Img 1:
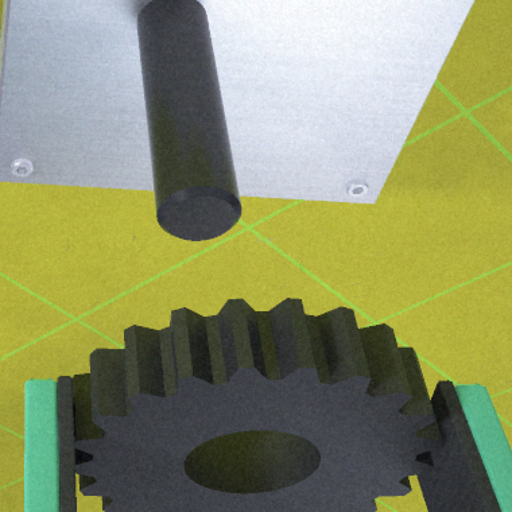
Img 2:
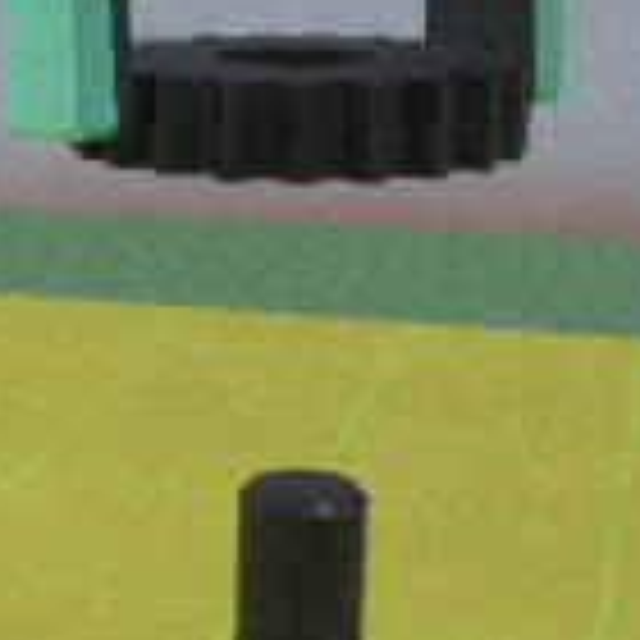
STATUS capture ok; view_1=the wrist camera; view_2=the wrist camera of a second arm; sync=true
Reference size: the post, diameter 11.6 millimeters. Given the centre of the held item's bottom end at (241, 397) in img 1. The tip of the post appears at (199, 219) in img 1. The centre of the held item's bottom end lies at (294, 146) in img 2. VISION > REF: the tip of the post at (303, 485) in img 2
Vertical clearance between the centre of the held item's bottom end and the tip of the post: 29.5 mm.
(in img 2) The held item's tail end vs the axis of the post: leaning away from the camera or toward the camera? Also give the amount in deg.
0°
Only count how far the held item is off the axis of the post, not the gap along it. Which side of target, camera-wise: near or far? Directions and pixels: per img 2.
Far.
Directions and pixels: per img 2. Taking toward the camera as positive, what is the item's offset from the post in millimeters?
-4 mm
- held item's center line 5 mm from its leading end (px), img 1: (248, 439)
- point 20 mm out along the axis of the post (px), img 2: (312, 265)
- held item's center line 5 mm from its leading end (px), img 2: (296, 88)
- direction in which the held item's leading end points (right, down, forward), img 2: [0.01, 0.96, 0.28]
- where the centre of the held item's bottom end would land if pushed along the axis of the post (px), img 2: (283, 469)
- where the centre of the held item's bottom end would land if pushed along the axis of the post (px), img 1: (210, 197)
